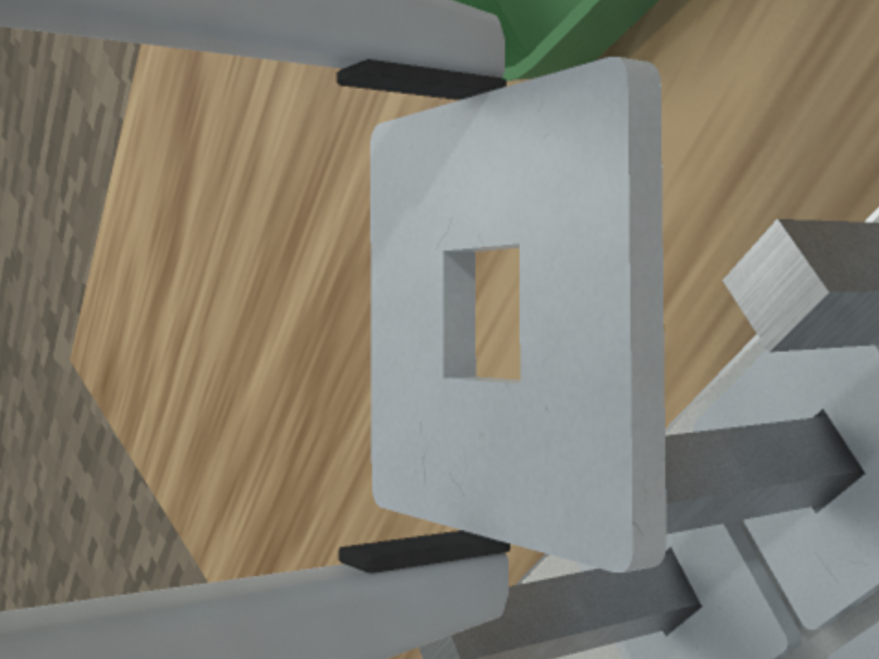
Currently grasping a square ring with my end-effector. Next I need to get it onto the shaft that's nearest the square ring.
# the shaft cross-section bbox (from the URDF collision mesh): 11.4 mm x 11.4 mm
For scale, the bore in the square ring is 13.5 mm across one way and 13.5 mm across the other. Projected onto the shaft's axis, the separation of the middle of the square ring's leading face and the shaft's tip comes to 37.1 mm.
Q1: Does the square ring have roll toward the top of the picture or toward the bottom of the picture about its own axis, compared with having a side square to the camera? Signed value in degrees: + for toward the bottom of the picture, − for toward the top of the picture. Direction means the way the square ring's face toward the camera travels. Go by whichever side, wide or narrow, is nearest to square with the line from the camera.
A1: 0
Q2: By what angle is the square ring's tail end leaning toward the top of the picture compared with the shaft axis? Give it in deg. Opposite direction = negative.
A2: 1
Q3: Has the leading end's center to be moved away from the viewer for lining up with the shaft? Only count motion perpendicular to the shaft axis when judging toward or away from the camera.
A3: No
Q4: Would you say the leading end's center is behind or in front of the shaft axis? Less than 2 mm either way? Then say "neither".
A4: Behind
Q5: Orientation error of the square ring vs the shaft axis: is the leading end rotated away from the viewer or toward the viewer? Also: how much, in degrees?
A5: 0°
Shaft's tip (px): x=773, y=286
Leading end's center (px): x=512, y=313
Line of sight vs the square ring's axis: 53°
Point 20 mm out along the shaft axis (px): x=651, y=288
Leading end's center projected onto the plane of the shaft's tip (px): x=756, y=306
